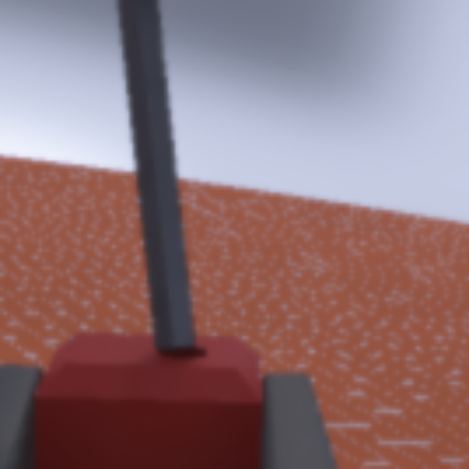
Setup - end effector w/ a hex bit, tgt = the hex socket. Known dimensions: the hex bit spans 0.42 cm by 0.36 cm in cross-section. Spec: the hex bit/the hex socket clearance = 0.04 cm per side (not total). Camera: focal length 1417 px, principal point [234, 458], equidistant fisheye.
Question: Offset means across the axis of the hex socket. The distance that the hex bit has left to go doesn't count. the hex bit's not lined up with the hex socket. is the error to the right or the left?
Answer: to the left

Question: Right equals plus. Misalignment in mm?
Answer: -0.7 mm

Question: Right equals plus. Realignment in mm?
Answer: 0.7 mm

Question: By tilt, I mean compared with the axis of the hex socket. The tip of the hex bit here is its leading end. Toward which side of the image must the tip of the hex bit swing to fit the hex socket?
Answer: Left

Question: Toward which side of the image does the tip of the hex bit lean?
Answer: Right

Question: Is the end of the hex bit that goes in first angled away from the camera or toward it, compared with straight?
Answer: toward
